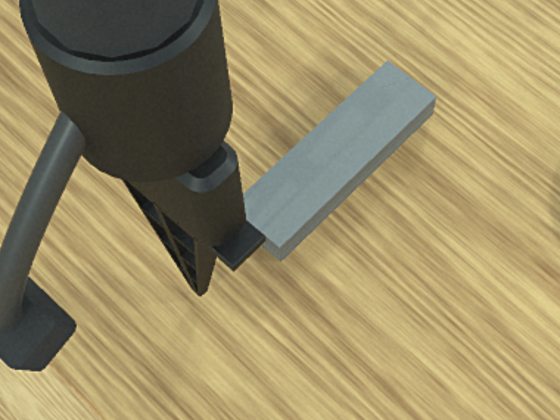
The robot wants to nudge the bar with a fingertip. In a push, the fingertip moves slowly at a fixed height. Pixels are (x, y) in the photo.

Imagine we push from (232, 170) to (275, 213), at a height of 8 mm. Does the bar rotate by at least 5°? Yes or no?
Yes
